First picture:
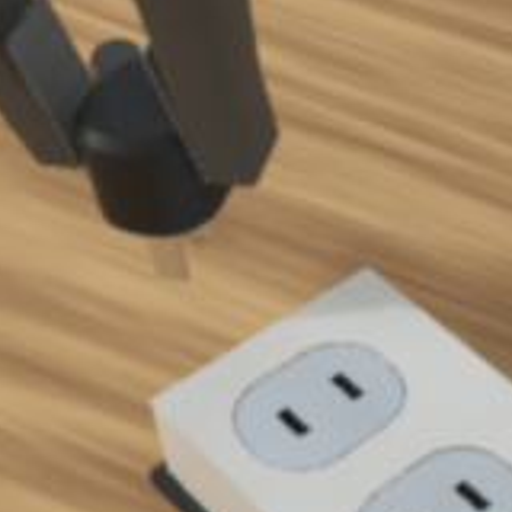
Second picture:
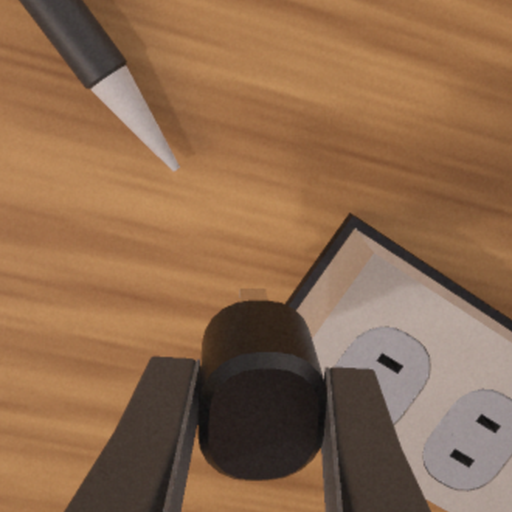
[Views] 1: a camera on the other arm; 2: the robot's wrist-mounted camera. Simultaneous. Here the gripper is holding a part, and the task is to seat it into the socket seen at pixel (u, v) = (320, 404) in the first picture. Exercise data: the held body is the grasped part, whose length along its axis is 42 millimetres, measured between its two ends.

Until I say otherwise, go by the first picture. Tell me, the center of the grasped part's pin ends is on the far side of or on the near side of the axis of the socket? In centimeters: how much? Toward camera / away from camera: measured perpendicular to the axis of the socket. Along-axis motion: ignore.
far side, 3.83 cm
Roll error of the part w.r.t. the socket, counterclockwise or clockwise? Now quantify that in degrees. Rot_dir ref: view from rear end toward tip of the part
counterclockwise, 32°
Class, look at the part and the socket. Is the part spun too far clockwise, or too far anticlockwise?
anticlockwise
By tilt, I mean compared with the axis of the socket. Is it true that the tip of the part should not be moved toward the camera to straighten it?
No
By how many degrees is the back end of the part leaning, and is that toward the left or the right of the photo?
2°, toward the left.
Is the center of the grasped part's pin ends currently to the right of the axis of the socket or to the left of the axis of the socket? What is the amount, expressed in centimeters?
left, 1.95 cm
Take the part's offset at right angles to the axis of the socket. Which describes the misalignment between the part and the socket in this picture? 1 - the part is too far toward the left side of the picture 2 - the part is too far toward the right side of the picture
1
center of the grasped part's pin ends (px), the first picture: x=187, y=255
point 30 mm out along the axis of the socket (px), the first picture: x=304, y=294
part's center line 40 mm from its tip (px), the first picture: x=147, y=103
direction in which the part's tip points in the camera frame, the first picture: [-0.03, 0.70, 0.71]
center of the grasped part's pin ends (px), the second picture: x=251, y=314
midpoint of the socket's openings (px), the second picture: x=376, y=381
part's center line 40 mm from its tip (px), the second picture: x=263, y=419
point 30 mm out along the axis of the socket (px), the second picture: x=412, y=455
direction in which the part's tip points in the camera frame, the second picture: [-0.10, -0.22, 0.97]
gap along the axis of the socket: 0.81 cm
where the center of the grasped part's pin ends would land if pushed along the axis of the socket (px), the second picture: x=249, y=301
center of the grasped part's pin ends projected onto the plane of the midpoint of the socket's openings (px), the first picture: x=193, y=283
